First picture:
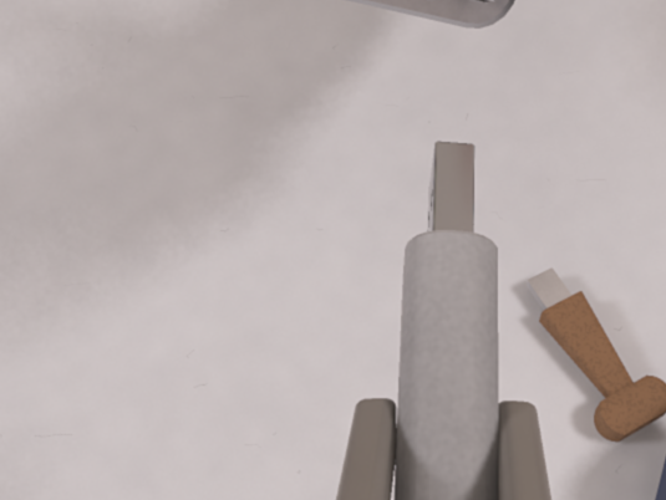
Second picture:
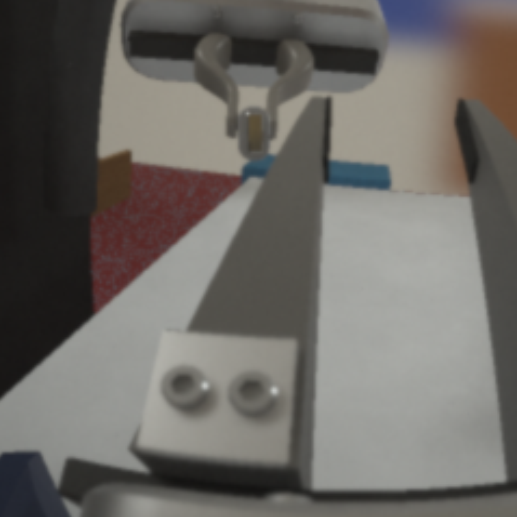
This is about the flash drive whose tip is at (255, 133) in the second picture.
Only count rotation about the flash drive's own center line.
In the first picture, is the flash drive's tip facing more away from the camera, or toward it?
Away
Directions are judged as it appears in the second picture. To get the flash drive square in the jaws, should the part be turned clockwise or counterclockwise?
Clockwise
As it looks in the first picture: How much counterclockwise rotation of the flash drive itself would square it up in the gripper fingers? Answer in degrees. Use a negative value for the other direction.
5
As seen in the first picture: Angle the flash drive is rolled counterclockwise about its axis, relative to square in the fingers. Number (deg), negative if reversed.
-5
